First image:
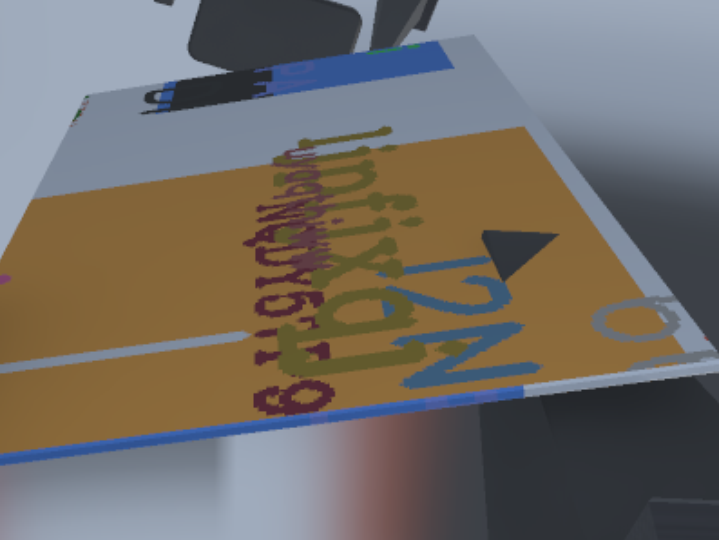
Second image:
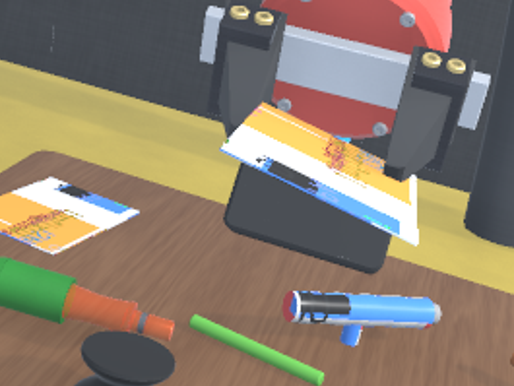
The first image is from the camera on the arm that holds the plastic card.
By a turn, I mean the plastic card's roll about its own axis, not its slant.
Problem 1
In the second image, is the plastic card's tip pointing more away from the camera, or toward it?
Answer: Toward
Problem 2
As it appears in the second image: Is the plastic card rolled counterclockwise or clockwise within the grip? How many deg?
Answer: 12° clockwise
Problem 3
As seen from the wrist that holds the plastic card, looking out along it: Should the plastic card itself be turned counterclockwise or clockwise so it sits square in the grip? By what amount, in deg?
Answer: 12° clockwise
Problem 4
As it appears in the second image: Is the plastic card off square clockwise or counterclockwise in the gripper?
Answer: Clockwise
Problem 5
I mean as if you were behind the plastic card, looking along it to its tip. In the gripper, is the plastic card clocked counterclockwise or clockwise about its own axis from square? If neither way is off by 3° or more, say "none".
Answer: Counterclockwise
